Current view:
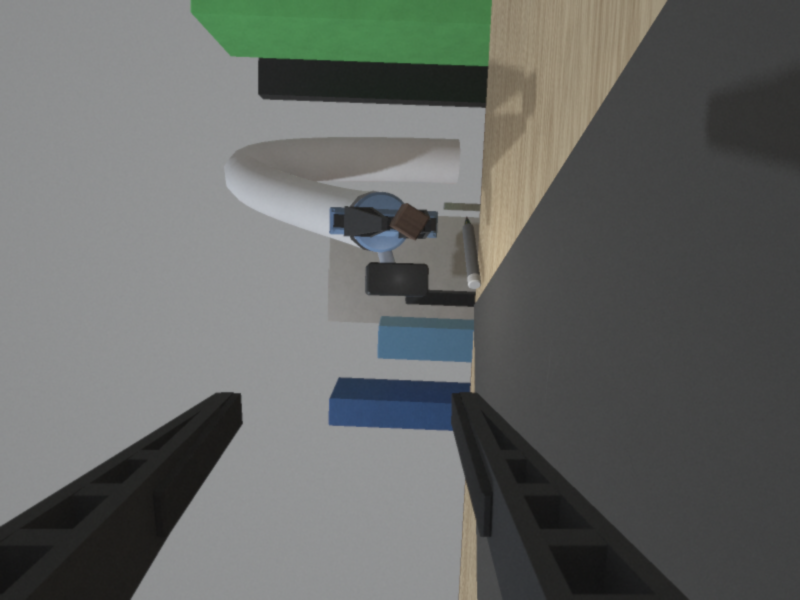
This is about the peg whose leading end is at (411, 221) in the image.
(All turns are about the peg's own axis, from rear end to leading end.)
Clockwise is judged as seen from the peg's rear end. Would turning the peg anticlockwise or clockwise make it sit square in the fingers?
clockwise

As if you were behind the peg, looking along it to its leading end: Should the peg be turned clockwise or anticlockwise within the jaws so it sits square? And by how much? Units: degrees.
clockwise, 30°

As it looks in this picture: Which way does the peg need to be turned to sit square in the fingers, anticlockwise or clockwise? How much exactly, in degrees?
anticlockwise, 30°

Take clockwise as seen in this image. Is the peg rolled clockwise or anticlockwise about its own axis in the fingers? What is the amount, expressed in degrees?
clockwise, 30°
